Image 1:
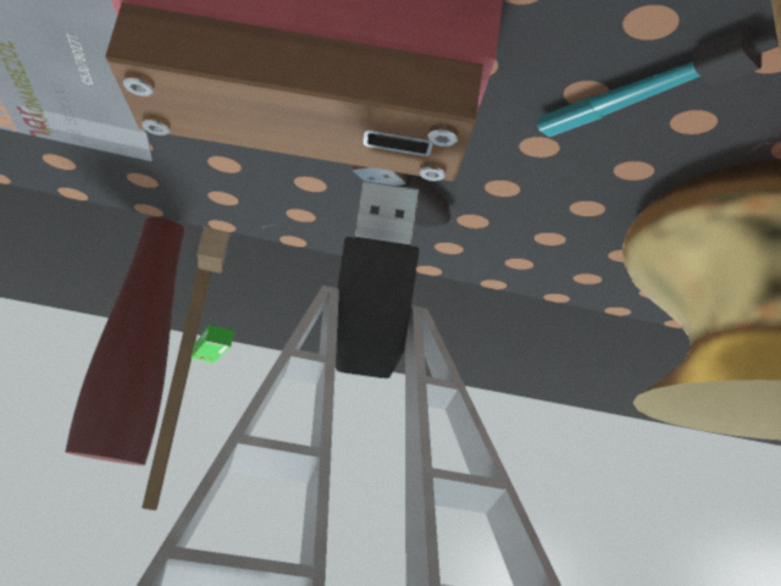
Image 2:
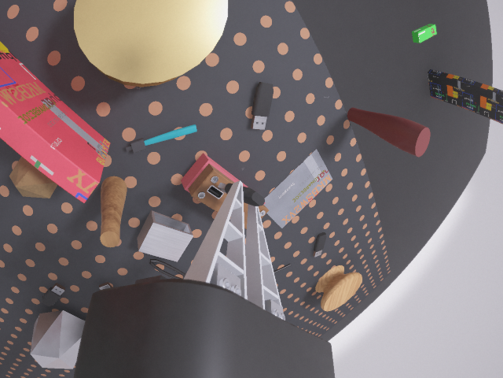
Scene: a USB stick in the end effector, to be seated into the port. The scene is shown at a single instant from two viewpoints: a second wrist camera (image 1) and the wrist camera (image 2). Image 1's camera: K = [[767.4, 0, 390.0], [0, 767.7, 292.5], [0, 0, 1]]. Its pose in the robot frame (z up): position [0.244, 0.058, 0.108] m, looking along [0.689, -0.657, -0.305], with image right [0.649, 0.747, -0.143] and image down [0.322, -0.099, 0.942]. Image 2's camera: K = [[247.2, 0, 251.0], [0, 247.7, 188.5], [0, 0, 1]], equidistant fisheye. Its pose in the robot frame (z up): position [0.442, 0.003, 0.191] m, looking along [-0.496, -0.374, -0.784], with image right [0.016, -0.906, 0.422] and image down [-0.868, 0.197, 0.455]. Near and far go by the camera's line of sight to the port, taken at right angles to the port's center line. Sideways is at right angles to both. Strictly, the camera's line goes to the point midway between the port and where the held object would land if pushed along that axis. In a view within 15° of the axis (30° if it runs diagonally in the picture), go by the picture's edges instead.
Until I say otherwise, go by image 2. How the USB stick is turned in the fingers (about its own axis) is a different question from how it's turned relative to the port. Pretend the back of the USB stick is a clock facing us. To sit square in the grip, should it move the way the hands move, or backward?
It should move the way the hands move, 9°.

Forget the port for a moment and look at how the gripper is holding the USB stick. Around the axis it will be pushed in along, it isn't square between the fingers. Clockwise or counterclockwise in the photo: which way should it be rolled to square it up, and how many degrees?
clockwise, 9 degrees

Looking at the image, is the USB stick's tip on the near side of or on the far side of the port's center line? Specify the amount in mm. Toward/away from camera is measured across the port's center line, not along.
near side, 2 mm

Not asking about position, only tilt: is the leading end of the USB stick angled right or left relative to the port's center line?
left

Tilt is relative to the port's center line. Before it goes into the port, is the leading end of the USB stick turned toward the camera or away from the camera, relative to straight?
away

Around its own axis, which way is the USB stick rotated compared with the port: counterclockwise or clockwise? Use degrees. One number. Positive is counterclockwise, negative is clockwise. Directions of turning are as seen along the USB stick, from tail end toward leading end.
-2

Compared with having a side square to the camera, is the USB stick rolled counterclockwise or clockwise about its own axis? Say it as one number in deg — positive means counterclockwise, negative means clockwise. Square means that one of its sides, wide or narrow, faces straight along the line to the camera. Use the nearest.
-18
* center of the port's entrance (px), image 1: [397, 143]
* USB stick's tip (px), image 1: [390, 185]
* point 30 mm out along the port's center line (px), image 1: [376, 279]
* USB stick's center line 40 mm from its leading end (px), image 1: [363, 370]
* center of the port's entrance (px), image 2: [215, 192]
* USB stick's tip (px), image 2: [224, 189]
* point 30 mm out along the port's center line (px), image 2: [228, 212]
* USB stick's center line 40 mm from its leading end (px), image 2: [257, 198]
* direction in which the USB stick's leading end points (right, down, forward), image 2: [-0.62, -0.15, 0.77]
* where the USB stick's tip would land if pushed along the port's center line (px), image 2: [221, 185]
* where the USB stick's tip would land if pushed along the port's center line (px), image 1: [394, 159]
